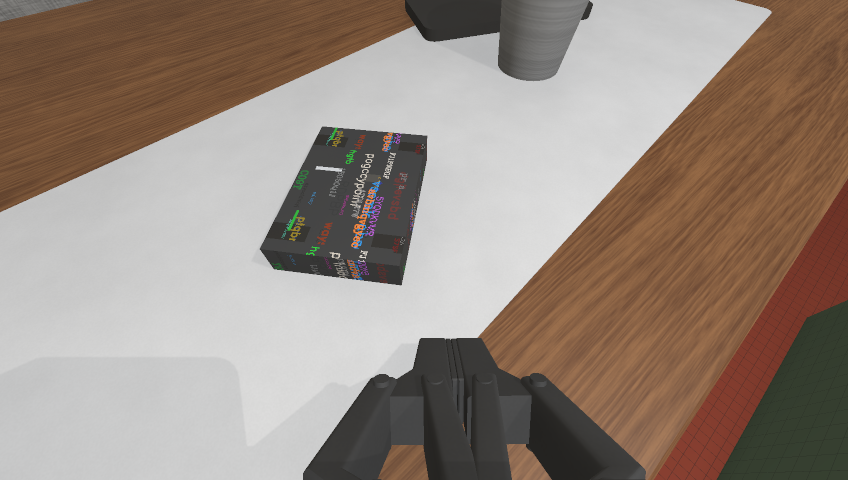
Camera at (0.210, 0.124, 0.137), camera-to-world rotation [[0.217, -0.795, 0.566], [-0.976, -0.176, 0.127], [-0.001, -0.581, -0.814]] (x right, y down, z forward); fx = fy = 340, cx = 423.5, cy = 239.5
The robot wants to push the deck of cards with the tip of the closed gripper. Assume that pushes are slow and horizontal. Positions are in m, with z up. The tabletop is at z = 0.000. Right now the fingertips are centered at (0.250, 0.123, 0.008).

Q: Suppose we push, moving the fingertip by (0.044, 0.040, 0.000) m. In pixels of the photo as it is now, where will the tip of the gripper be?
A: (382, 243)

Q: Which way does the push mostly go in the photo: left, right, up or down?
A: up

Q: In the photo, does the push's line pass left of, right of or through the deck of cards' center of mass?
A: Through it

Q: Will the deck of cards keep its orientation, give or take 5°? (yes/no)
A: yes

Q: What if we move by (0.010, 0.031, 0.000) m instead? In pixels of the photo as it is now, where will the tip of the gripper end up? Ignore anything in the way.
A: (379, 315)

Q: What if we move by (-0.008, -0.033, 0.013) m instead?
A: (550, 392)
